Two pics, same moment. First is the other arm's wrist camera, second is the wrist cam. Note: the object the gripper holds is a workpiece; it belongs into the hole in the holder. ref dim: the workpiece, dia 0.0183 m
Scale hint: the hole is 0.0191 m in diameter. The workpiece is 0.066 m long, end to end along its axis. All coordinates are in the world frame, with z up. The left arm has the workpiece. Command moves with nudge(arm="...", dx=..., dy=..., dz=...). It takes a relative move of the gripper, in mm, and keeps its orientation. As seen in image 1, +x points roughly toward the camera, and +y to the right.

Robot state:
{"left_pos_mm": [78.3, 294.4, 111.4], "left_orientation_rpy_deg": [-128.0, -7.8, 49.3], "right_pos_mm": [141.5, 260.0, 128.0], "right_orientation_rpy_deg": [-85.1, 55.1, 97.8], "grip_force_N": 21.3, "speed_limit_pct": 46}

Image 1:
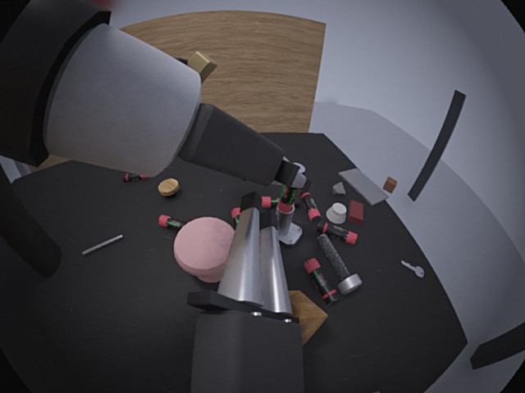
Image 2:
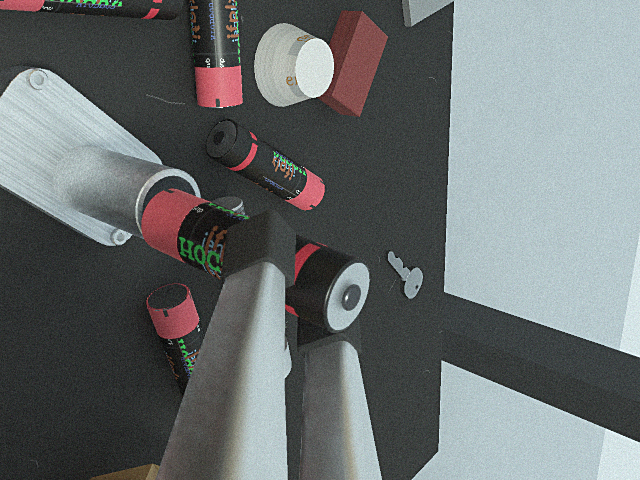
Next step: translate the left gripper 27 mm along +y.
nudge(arm="left", dx=0.0, dy=27.0, dz=0.0)
